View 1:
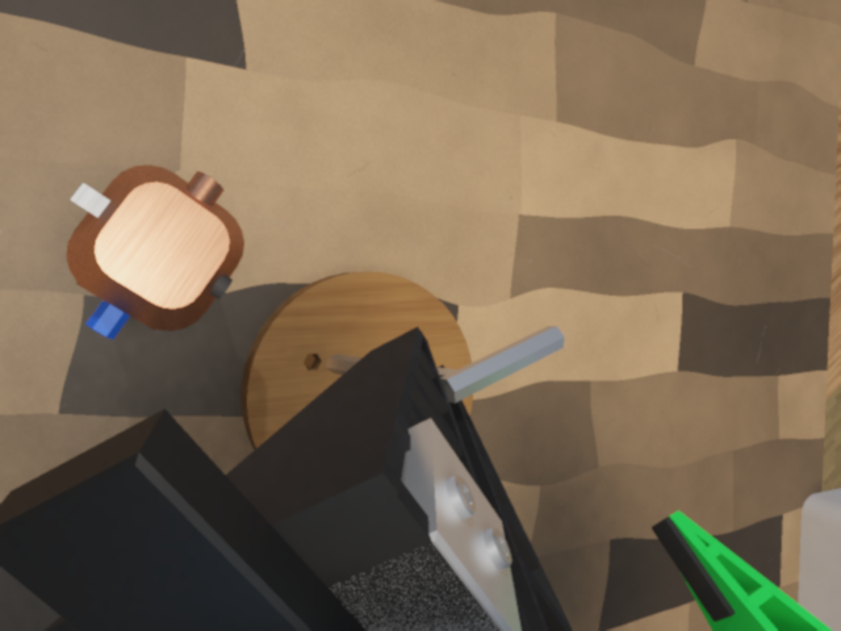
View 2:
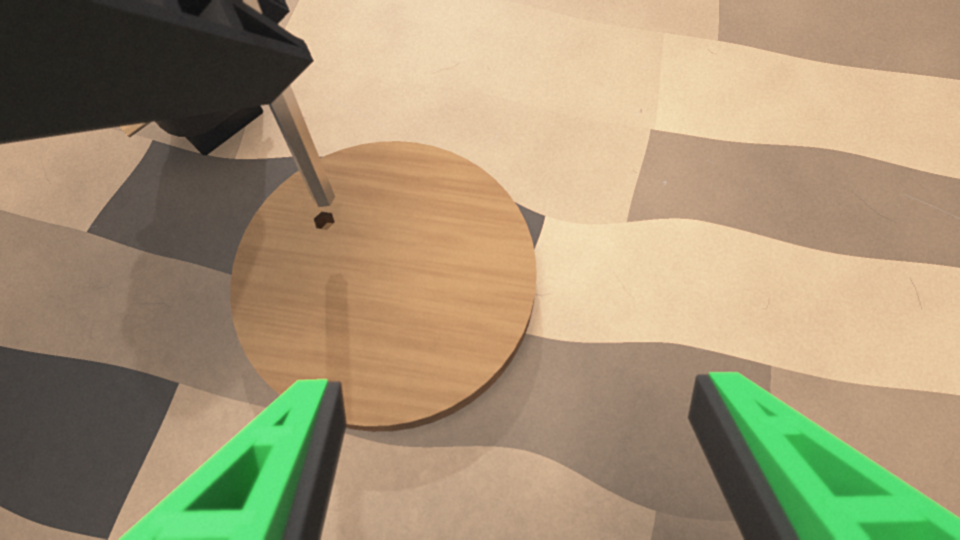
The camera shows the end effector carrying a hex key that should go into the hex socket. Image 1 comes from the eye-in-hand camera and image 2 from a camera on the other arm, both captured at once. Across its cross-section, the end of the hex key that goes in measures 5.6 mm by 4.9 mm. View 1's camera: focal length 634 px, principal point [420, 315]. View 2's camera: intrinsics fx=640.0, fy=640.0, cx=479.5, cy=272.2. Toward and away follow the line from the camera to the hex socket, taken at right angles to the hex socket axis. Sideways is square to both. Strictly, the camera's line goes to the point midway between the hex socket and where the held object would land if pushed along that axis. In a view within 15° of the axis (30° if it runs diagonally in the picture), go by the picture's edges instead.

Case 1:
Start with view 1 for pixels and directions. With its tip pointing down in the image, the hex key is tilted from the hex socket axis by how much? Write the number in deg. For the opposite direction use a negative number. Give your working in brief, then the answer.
Tip at [334, 363]
50 mm back along its center line: [409, 376]
If it were straight, that would be at [407, 387]
The difference has a component of 11.5 px up in the image
At about 4.5 px/mm, that's 11.5 / 4.5 = 2.6 mm
Its tail end leans asin(2.6 / 50) = 3° that way, so its tip points down in the image
Answer: +3
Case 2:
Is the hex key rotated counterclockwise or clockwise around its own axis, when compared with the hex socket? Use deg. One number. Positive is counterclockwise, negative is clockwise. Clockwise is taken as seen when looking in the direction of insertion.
+19
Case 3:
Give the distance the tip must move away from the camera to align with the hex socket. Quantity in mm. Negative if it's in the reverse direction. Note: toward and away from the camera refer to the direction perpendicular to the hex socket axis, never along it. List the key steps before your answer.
View 1: tip at [334, 363], hex socket at [312, 361]
View 2: tip at [324, 198], hex socket at [324, 220]
Let g be the gap along the axis, d the offset away from view 1's camera, and s the offset downward in view 1
s ≈ -1.6 mm
In view 1 it looks 6.1 mm out along the axis: 0.31 g + 0.95 d + 0.01 s = 6.1
In view 2 it looks 4.7 mm out along the axis: 0.51 g - 0.76 d - 0.39 s = 4.7
Solving: g = 11.8 mm, d = 2.6 mm
Answer: -2.6
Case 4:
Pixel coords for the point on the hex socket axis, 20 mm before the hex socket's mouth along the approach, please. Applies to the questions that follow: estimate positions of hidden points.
[333, 369]
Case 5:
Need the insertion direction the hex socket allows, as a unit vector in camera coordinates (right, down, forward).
[-0.45, -0.04, 0.89]
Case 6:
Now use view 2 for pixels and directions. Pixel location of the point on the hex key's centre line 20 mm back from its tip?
[303, 150]
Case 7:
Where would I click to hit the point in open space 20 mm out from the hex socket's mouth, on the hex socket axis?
[302, 181]
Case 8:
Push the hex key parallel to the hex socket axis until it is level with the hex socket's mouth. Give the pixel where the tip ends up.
[335, 220]
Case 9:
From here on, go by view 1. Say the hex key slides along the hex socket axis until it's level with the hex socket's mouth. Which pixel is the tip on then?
[321, 359]
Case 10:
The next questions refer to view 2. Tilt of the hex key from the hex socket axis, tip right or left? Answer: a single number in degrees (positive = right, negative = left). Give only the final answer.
-2
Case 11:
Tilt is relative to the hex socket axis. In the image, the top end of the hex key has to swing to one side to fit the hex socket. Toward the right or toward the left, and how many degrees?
Toward the left, 2°
